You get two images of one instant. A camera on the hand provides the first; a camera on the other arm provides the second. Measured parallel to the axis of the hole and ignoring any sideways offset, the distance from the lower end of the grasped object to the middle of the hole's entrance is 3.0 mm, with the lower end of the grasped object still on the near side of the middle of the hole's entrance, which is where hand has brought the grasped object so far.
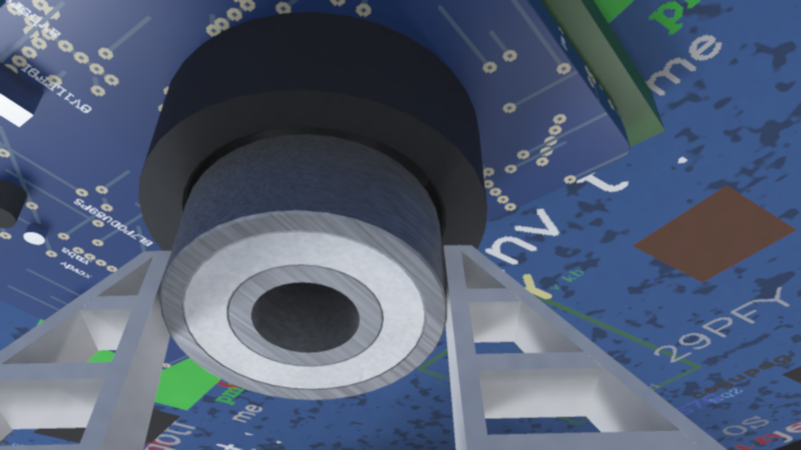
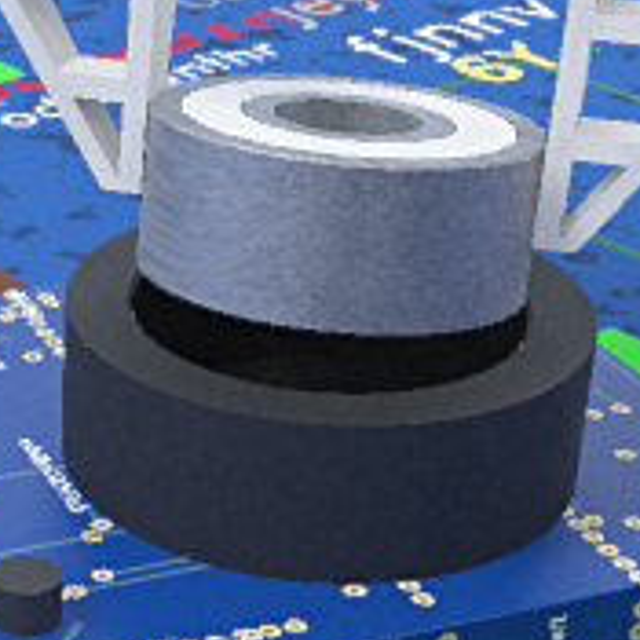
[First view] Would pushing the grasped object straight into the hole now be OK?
Not yet. Tilt the grasped object's back end 8° away from the viewer, pivoting on its leading end. Then guide it straight in.
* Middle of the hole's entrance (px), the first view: (315, 223)
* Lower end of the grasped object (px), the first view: (313, 239)
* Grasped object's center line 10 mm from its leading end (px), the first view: (308, 290)
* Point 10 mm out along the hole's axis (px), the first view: (310, 279)
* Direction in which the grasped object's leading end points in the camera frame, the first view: [-0.02, -0.67, 0.74]
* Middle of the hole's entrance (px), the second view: (327, 302)
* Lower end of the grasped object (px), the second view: (328, 273)
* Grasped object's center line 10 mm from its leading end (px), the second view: (341, 170)
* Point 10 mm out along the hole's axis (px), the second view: (335, 204)
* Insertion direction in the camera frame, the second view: [0.01, 0.87, 0.49]
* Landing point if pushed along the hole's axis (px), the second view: (326, 301)
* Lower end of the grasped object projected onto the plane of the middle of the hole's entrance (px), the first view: (315, 223)
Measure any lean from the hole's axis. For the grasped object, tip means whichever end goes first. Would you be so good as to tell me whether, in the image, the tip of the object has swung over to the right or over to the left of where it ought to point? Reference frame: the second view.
It has swung 2° over to the left.
